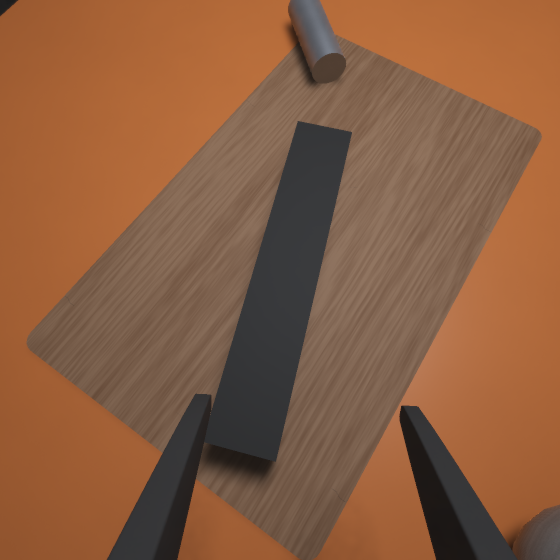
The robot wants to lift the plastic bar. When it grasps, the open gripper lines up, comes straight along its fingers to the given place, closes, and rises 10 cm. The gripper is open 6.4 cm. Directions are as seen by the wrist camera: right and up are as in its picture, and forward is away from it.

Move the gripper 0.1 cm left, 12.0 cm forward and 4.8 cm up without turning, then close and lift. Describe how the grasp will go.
It's held firmly, and lifts cleanly.

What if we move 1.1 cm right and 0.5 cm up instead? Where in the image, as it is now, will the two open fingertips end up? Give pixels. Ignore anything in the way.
(244, 385) and (433, 395)

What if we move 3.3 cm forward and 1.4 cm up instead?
(224, 343) and (376, 351)

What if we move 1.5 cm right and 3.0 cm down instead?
(256, 489) and (445, 500)
